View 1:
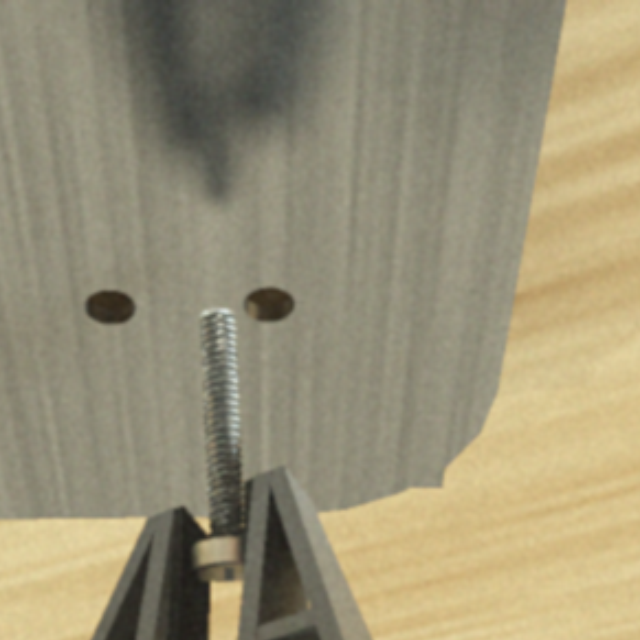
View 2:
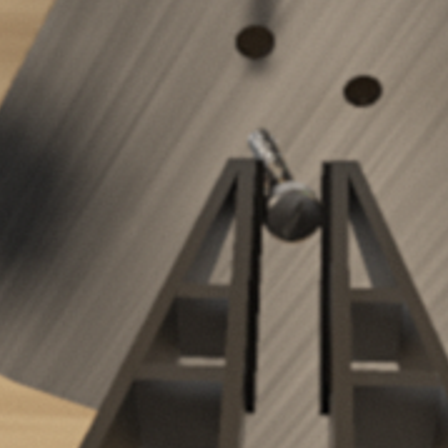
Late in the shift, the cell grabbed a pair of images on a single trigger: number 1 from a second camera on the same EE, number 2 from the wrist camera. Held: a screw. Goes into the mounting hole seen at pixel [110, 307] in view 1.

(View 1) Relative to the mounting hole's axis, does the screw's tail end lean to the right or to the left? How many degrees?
3° right
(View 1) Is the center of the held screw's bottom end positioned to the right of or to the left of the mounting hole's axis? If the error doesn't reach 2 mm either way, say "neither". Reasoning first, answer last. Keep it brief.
Tip at (217, 315), mounting hole at (110, 307)
Gap along the axis ≈ 7.2 mm
Pushed straight in, it lands at (217, 250)
Its miss has a component of 105.9 px to the right
Scale that way ≈ 11.68 px/mm
Offset = 105.9 / 11.68 = 9.1 mm
=> right
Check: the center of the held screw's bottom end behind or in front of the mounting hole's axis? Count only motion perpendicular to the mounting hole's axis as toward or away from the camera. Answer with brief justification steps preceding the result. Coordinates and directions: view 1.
View 1: tip at (217, 315), mounting hole at (110, 307)
View 2: tip at (261, 140), mounting hole at (362, 91)
Let g be the gap along the axis, d the offset away from view 1's camera, and s the offset to the right in view 1
s ≈ 9.1 mm
In view 1 it looks 0.1 mm out along the axis: 0.74 g + 0.67 d - 0.03 s = 0.1
In view 2 it looks 3.7 mm out along the axis: 0.58 g - 0.6 d - 0.55 s = 3.7
Solving: g = 7.3 mm, d = -7.5 mm
=> in front
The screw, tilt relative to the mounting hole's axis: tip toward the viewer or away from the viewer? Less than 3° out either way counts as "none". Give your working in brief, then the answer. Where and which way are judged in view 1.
Tip at (217, 315)
20 mm back along its center line: (228, 551)
If it were straight, that would be at (217, 515)
The difference has a component of 46.0 px away from the viewer
At about 7.44 px/mm, that's 46.0 / 7.44 = 6.2 mm
Its tail end leans asin(6.2 / 20) = 18° that way, so its tip points toward the viewer
=> toward
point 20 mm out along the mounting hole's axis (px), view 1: (100, 492)
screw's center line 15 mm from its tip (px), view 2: (282, 191)
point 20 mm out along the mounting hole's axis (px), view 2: (378, 204)
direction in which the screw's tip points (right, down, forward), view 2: [-0.15, -0.37, 0.92]
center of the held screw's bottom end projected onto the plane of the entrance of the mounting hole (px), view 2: (259, 102)
